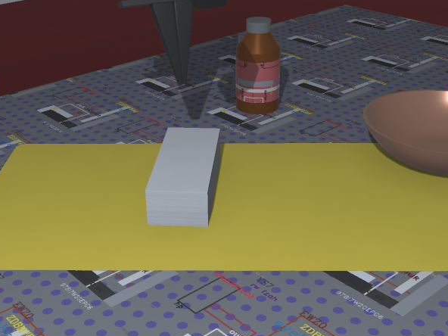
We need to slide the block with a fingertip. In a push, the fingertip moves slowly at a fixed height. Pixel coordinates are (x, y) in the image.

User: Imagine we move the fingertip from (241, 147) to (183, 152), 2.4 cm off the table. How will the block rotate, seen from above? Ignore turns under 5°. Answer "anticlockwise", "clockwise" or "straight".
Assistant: anticlockwise
